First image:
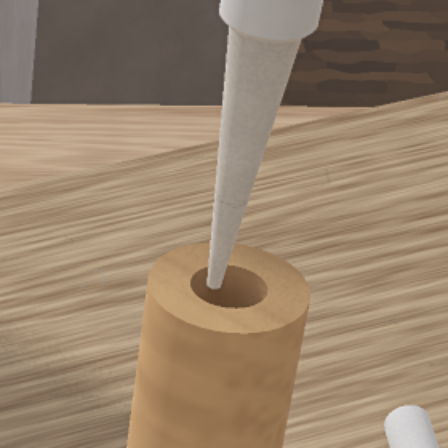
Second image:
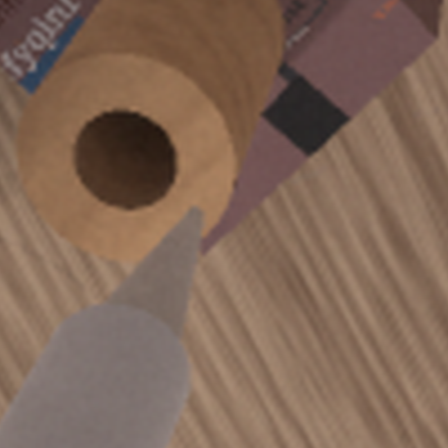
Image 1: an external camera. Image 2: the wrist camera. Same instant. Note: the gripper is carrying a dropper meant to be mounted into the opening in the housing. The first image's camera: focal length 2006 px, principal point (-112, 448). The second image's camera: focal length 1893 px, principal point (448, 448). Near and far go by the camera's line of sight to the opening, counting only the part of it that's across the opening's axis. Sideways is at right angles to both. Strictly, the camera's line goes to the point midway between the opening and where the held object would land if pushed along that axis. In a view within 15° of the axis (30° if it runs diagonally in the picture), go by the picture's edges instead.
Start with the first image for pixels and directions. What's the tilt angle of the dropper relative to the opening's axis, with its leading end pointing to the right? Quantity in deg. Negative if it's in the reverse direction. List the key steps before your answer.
Leading end at (213, 285)
30 mm back along its center line: (248, 115)
If it were straight, that would be at (239, 115)
The difference has a component of 8.8 px to the right
At about 6.88 px/mm, that's 8.8 / 6.88 = 1.3 mm
Its tail end leans asin(1.3 / 30) = 2° that way, so its leading end points to the left
Answer: -2

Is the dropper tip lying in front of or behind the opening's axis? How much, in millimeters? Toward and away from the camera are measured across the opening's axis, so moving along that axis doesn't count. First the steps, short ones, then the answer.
The first image: leading end at (213, 285), opening at (228, 286)
The second image: leading end at (195, 215), opening at (125, 160)
Let g be the gap along the axis, d the offset away from the first image's camera, and s the offset to the right in the first image
s ≈ -2.4 mm
In the first image it looks -0.2 mm out along the axis: 0.84 g + 0.55 d = -0.2
In the second image it looks 10.0 mm across the axis (right is positive): -0.95 d - 0.31 s = 10.0
Solving: g = 6.1 mm, d = -9.7 mm
Answer: 9.7 mm in front
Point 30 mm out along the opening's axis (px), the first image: (254, 122)
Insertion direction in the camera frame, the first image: [-0.02, 0.78, 0.63]
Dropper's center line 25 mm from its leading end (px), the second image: (157, 293)
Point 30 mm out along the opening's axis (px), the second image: (73, 258)
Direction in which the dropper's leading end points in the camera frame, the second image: [0.04, -0.44, 0.90]
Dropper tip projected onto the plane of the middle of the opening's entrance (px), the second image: (203, 196)
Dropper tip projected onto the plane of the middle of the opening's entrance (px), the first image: (208, 318)

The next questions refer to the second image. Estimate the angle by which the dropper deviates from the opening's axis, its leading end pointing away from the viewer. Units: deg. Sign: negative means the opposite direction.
2

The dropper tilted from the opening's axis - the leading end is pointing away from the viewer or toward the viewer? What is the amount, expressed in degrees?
2 degrees away
